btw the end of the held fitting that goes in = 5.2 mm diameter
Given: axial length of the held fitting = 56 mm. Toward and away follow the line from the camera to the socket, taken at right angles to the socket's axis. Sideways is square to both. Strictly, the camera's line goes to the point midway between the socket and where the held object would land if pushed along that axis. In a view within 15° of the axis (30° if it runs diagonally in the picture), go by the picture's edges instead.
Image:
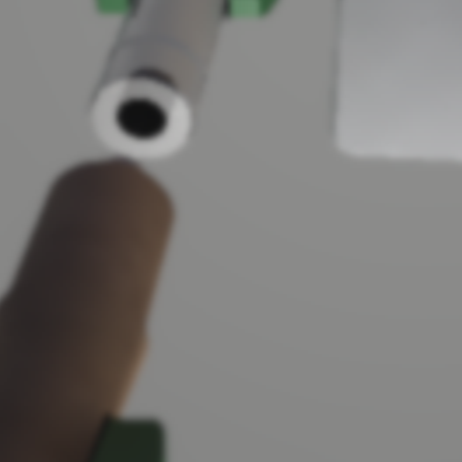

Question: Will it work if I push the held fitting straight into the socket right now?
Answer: Yes. It's lined up and straight, so guide it straight in.
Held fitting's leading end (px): (122,174)
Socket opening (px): (141,118)
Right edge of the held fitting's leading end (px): (146,181)
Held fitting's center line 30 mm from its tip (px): (46,402)
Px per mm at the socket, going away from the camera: 7.0
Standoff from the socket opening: 9.6 mm
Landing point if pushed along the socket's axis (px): (141,118)
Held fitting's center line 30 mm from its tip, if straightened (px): (46,402)
